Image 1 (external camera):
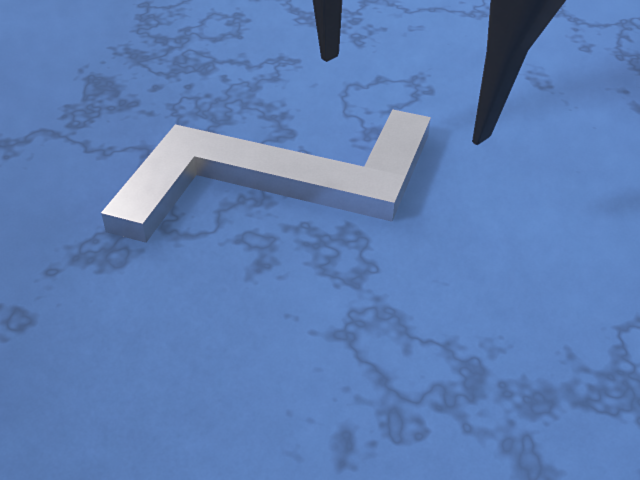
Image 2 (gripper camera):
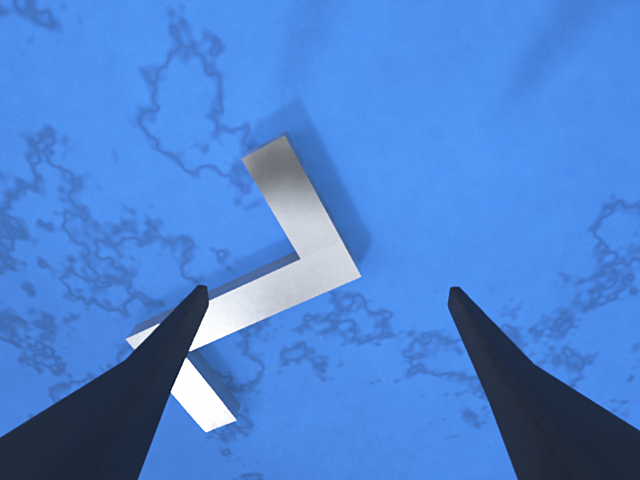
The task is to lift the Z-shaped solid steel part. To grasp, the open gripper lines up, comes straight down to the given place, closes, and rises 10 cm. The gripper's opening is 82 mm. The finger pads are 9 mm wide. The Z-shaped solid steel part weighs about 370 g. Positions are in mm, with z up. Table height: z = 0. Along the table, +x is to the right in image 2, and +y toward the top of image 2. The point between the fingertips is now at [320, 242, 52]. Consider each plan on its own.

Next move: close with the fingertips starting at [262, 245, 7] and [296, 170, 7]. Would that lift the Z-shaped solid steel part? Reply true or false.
true

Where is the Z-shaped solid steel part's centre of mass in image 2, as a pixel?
[240, 302]

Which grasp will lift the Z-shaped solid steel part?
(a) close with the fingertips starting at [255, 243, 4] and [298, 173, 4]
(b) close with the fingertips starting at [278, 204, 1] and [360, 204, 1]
(a)
